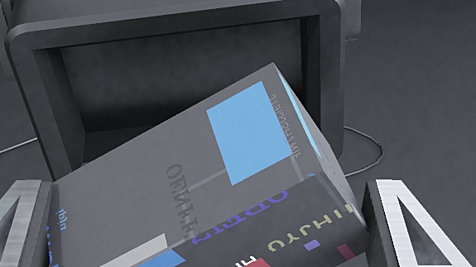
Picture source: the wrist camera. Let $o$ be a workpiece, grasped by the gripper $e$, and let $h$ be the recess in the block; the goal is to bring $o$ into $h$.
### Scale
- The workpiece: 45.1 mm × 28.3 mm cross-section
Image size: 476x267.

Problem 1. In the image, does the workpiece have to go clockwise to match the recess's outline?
Yes.

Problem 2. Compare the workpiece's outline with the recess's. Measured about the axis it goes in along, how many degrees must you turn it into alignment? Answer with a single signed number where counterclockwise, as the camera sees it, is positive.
-22 degrees

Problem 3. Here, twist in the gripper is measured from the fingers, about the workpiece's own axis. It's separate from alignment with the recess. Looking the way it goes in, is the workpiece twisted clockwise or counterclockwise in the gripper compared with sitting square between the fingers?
It's twisted counterclockwise in the gripper.

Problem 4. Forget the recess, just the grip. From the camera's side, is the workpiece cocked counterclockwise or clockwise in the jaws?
counterclockwise

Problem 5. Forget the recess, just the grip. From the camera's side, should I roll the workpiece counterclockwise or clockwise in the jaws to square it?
clockwise

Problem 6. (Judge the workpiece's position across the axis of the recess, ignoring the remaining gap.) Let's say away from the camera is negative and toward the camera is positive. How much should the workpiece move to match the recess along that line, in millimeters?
+3 mm

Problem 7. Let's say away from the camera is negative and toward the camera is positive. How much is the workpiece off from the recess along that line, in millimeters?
-3 mm

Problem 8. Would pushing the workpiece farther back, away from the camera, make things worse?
Yes

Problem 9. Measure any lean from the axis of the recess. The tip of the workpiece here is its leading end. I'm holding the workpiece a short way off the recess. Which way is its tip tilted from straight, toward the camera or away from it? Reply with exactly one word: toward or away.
toward

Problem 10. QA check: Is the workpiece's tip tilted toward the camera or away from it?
The tip is tilted 5° toward the camera.

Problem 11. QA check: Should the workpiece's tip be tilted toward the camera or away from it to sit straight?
The tip should be tilted 5° away from the camera.

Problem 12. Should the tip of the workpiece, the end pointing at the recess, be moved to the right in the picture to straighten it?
Yes

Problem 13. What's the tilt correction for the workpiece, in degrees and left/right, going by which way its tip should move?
11° right

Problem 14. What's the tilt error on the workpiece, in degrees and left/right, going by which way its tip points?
11° left
